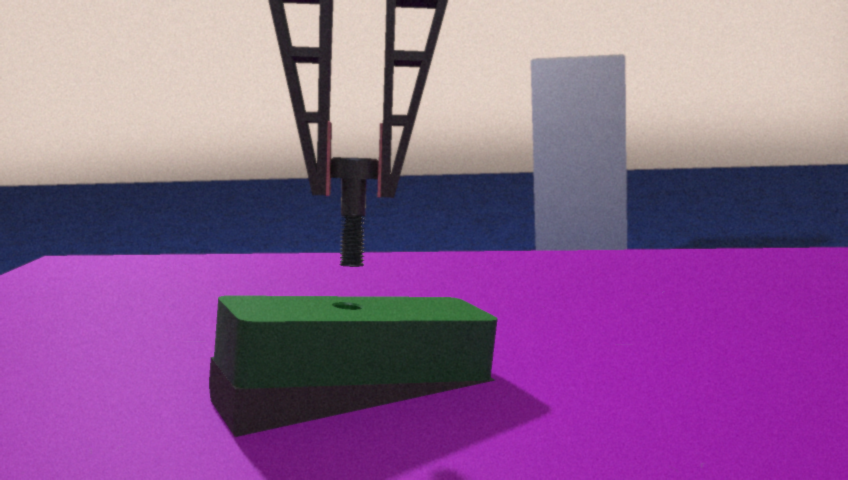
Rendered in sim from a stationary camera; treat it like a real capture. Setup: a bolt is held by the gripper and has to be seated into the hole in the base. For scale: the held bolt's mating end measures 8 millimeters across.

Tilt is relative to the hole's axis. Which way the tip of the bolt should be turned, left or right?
It should be turned to the left.

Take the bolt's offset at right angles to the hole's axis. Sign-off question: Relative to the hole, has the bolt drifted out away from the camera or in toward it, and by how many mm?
In toward the camera, 5.2 mm

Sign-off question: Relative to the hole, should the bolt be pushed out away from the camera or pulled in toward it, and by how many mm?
Out away from the camera, 5.2 mm

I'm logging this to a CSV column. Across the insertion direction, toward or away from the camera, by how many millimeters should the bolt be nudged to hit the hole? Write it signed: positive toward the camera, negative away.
-5.2

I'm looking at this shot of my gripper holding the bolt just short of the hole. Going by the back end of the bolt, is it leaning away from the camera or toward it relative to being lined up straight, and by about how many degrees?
Away from the camera, 5°

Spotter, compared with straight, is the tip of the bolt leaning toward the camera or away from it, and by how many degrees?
Toward the camera, 5°
